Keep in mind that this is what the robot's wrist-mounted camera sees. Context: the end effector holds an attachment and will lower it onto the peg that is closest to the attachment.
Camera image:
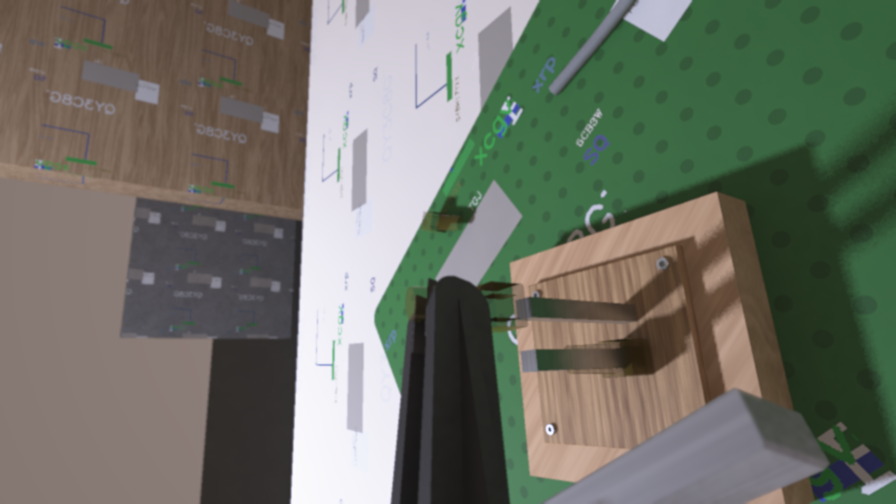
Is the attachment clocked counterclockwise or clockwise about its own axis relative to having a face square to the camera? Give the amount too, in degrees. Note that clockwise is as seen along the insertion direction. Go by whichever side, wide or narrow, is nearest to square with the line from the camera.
Counterclockwise, 13°
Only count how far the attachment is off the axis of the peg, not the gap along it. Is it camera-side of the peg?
Yes.
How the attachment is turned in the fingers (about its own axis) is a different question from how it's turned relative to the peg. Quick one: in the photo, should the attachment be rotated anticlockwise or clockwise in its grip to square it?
It should be rotated anticlockwise in its grip.
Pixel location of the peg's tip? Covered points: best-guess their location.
[523, 308]
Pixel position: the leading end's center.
[511, 308]
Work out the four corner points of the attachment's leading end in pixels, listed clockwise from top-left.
[495, 292], [524, 283], [529, 326], [500, 333]
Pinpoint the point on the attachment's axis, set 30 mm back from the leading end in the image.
[425, 304]
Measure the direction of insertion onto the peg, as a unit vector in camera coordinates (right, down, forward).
[0.82, 0.10, 0.57]
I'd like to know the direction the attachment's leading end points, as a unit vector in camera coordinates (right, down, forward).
[0.82, 0.10, 0.57]
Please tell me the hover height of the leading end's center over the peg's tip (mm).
5.8 mm
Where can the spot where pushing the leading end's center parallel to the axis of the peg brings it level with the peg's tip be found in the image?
[526, 309]
